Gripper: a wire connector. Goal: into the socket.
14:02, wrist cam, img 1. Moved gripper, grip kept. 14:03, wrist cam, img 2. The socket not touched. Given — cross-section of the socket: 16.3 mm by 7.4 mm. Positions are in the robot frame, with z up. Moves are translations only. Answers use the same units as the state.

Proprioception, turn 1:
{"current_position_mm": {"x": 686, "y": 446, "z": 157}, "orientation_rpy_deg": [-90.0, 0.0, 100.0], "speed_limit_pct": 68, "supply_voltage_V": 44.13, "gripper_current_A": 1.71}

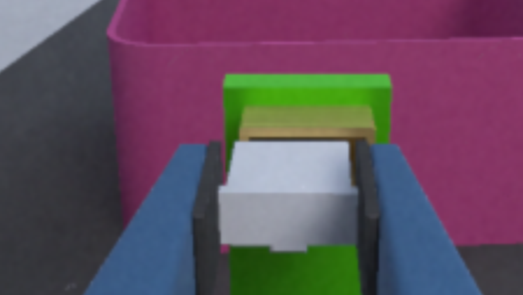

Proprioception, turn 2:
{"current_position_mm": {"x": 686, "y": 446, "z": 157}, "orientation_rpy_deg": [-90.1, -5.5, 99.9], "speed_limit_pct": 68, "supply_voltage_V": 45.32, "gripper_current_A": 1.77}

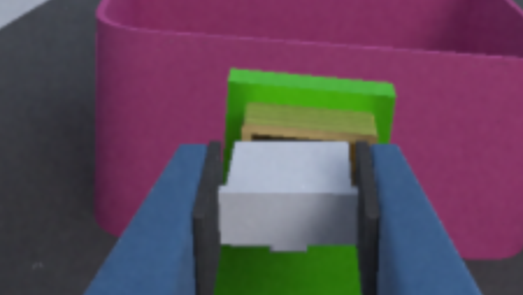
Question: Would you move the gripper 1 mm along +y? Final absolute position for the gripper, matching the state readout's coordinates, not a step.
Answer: {"x": 686, "y": 447, "z": 157}
